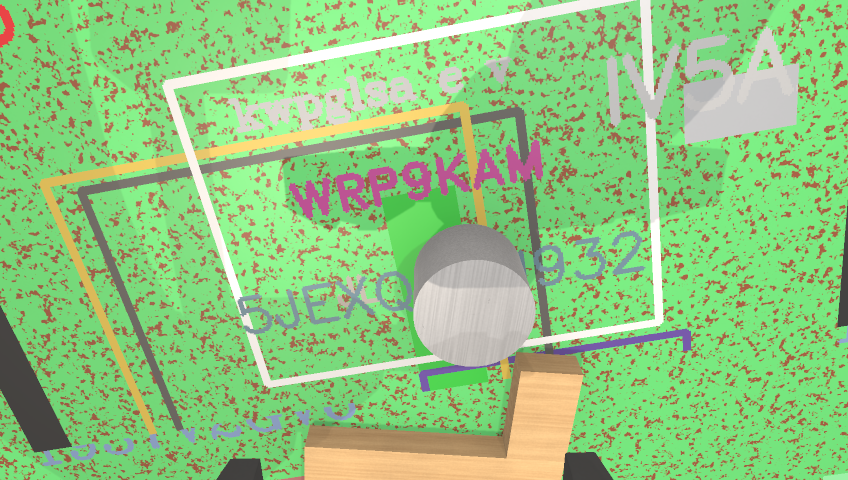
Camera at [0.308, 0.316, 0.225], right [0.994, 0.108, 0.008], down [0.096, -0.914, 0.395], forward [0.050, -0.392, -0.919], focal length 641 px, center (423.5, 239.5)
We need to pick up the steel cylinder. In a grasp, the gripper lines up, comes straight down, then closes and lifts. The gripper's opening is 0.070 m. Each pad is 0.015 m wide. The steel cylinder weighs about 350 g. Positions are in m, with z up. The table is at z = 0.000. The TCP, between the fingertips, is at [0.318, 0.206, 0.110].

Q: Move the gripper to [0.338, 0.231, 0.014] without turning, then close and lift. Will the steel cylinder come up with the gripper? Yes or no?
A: No

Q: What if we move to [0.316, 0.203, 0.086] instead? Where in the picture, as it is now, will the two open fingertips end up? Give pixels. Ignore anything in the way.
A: [275, 425] and [535, 420]
